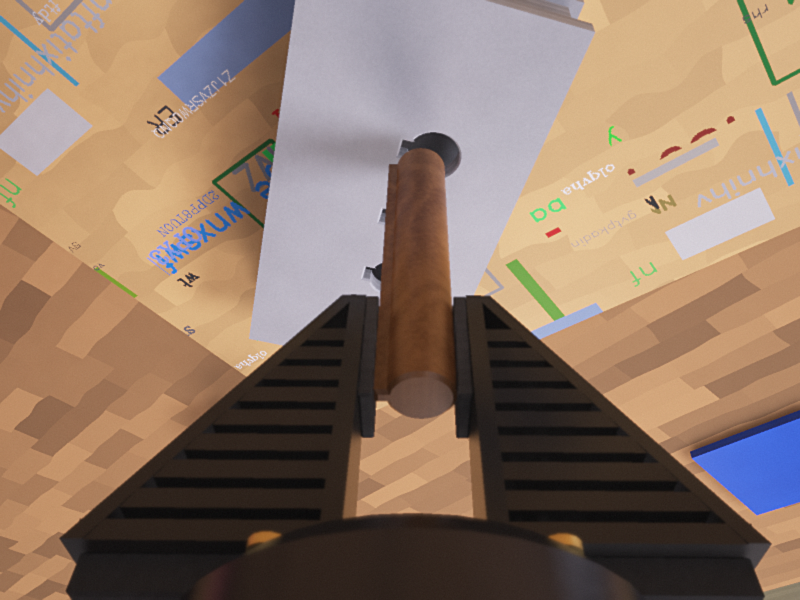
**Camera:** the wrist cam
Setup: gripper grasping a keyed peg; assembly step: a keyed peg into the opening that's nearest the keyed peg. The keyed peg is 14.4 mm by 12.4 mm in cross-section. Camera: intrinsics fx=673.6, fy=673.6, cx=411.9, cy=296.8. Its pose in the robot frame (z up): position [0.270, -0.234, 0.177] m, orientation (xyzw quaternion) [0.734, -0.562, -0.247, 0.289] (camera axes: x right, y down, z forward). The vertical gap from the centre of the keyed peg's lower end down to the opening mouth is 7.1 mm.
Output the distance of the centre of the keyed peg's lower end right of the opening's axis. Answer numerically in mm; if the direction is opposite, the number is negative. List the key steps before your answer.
Tip at (420, 168), opening at (433, 156)
Gap along the axis ≈ 7.1 mm
Pushed straight in, it lands at (421, 153)
Its miss has a component of 11.8 px left
Scale that way ≈ 3.74 px/mm
Offset = 11.8 / 3.74 = 3.2 mm
Final answer: -3.2
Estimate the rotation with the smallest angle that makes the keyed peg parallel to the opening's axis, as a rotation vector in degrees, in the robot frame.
[-1, -4, 0]
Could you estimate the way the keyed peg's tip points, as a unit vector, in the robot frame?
[-0.07, 0.01, -1.00]
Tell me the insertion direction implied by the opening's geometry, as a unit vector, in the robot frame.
[0.00, 0.00, -1.00]
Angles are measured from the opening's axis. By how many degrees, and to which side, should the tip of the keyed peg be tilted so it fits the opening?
2° to the right
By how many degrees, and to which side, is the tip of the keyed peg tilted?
2° to the left
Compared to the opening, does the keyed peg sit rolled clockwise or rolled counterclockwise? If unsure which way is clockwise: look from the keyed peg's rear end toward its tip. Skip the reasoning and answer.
Counterclockwise
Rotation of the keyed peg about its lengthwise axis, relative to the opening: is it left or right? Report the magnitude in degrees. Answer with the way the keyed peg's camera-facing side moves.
15 degrees left
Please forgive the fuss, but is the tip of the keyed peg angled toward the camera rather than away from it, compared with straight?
No
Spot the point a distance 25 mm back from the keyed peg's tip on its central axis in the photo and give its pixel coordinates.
(420, 223)
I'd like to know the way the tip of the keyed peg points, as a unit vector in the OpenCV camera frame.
[0.01, -0.65, 0.76]
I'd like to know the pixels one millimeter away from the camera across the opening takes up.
3.2
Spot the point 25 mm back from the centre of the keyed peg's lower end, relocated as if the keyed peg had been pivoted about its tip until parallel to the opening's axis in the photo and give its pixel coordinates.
(417, 229)
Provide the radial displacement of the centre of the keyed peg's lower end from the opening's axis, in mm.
3.3
